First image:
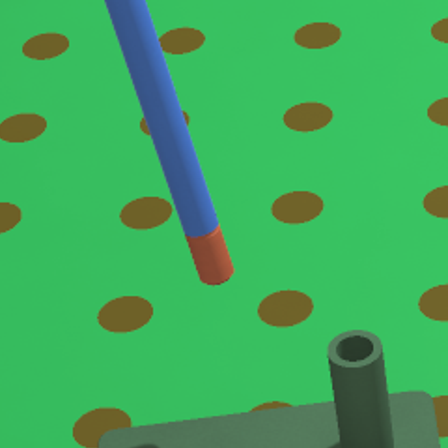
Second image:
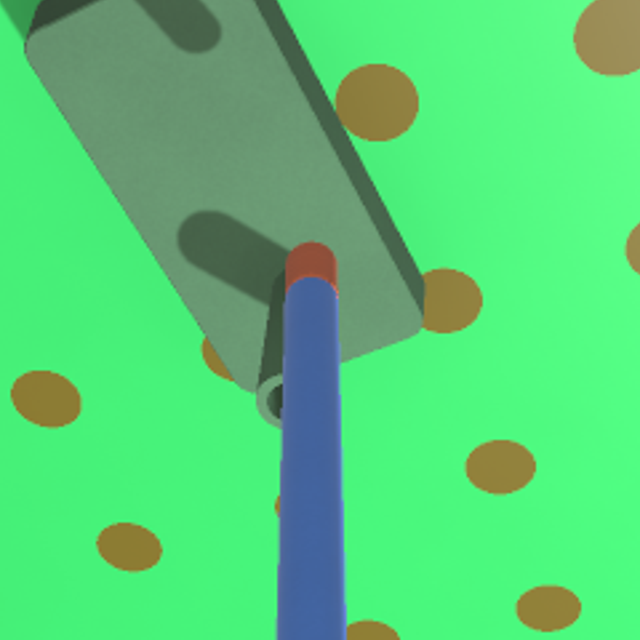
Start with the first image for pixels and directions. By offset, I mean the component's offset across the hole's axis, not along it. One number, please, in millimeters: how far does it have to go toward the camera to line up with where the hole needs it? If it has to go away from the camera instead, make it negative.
+20 mm

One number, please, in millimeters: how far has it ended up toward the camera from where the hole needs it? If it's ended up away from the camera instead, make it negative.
-20 mm

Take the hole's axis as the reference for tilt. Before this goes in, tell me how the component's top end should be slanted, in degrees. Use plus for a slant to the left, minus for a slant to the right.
-7°

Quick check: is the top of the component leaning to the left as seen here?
Yes.

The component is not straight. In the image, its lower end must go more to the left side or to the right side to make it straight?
left

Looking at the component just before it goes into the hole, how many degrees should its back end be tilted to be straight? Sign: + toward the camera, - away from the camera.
+9°

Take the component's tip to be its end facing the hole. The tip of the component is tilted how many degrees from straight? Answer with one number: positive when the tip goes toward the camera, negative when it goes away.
+9°

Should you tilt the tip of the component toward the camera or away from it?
away

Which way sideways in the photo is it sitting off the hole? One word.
left
